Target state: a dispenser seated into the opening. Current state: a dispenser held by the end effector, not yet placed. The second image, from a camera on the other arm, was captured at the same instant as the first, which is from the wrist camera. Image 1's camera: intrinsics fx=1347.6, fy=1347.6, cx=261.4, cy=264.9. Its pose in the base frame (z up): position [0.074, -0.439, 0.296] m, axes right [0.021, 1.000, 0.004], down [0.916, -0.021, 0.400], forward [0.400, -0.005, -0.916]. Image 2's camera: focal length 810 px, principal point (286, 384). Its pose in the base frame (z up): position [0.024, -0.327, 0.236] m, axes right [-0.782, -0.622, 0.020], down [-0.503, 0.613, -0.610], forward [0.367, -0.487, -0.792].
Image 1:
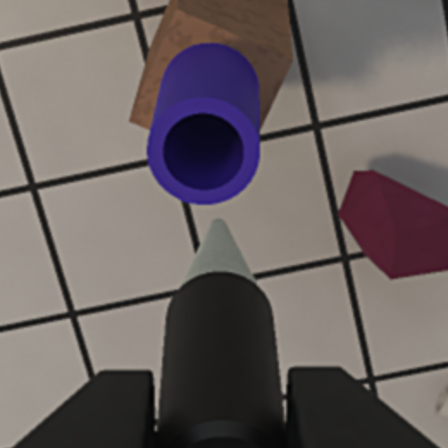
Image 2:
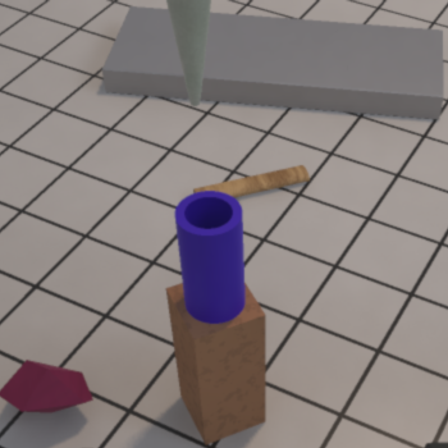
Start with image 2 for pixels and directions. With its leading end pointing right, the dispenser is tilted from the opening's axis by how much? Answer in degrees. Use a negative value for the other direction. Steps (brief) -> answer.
Leading end at (195, 103)
20 mm back along its center line: (190, 23)
If it were straight, that would be at (188, 19)
The difference has a component of 1.4 px right
At about 4.73 px/mm, that's 1.4 / 4.73 = 0.3 mm
Its tail end leans asin(0.3 / 20) = 1° that way, so its leading end points left
=> -1
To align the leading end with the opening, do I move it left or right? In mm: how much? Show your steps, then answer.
Leading end at (195, 103), opening at (208, 212)
Gap along the axis ≈ 35.7 mm
Pushed straight in, it lands at (204, 221)
Its miss has a component of 4.8 px left
Scale that way ≈ 3.74 px/mm
Offset = 4.8 / 3.74 = 1.3 mm
=> Right, 1.3 mm
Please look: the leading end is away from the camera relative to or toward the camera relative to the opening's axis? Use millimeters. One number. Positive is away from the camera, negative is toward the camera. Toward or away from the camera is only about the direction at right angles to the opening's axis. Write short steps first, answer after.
Image 2: leading end at (195, 103), opening at (208, 212)
Image 1: leading end at (218, 226), opening at (203, 152)
Let g be the gap along the axis, d the offset away from image 2's camera, and s the offset to the right in image 2
s ≈ -1.3 mm
In image 2 it looks 25.0 mm out along the axis: 0.76 g + 0.65 d = 25.0
In image 1 it looks 3.1 mm across the axis (right is positive): -0.6 d - 0.8 s = 3.1
Solving: g = 35.8 mm, d = -3.4 mm
=> -3.4
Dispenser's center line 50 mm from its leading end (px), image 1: (220, 385)
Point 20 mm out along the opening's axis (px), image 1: (198, 196)
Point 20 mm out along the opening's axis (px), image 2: (204, 150)
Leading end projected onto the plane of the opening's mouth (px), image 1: (223, 142)
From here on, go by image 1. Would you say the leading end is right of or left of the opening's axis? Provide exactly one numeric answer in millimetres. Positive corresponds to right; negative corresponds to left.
3.1
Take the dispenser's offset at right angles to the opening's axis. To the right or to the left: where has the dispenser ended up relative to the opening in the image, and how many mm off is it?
To the right, 3.1 mm
